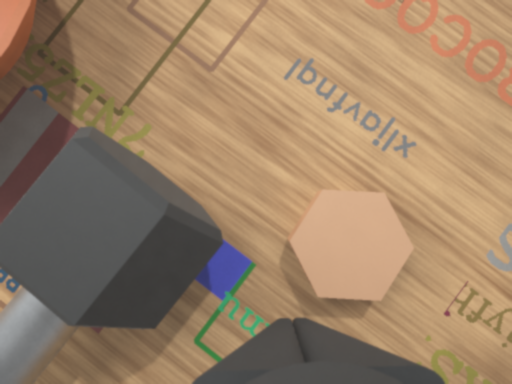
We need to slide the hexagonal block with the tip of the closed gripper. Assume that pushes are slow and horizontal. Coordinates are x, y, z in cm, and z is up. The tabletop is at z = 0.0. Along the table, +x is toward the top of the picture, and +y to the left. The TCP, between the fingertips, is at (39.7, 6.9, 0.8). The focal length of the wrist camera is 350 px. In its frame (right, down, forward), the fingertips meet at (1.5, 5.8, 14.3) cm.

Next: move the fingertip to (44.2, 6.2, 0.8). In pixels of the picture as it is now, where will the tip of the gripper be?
(308, 223)

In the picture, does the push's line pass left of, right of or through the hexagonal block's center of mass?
Left of it

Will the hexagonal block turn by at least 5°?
Yes
